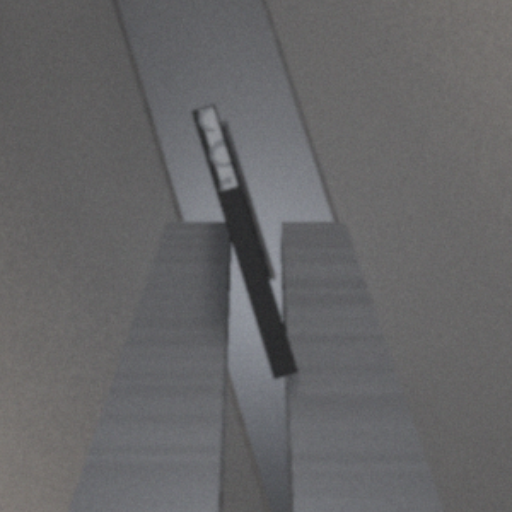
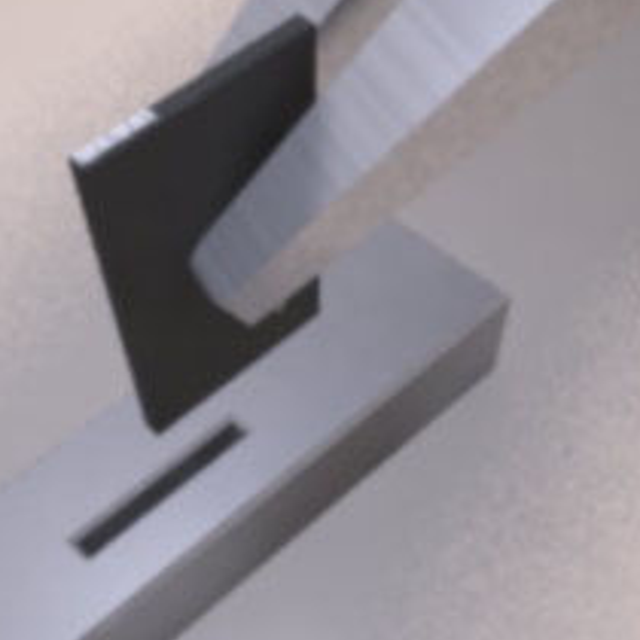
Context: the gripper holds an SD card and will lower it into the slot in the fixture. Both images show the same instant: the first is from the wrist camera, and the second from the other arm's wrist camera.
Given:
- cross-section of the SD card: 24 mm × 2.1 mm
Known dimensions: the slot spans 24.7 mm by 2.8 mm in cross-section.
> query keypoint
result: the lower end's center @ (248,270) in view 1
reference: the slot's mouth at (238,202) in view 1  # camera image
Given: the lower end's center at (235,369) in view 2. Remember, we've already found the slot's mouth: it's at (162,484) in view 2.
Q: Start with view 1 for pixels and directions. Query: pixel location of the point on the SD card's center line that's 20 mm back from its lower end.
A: (246,254)

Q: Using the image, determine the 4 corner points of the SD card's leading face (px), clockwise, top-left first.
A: (215,189), (230,184), (283,354), (267,359)

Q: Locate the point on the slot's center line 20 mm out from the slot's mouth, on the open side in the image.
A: (233,170)

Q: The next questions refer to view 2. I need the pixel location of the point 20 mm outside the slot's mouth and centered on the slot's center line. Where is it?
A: (127,367)

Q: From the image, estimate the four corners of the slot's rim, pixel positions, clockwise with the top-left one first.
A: (72,540), (231,417), (246,430), (88,555)

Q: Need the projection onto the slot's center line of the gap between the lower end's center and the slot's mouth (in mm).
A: 11.7 mm

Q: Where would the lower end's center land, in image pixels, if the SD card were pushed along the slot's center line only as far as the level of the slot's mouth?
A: (245,435)

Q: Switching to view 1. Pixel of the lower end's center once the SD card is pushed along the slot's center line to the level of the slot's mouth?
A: (249,277)

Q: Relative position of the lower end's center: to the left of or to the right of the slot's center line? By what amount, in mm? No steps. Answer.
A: right, 1.7 mm

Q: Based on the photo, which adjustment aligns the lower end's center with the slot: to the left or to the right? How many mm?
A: left, 1.7 mm

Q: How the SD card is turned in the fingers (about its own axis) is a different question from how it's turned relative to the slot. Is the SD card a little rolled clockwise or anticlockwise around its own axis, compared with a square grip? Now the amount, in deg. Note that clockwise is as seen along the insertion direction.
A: anticlockwise, 17 degrees

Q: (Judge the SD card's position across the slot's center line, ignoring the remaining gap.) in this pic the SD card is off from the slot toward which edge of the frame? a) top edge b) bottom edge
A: b

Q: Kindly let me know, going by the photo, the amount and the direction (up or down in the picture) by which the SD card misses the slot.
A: Down, 11.7 mm

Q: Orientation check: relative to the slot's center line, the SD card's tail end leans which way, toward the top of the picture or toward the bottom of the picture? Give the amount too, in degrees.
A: 0 degrees

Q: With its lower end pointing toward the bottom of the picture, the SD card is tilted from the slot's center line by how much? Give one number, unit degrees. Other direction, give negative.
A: 0

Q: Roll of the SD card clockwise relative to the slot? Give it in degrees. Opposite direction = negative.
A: 0

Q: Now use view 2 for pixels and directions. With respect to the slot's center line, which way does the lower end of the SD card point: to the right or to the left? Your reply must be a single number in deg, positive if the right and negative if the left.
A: 0
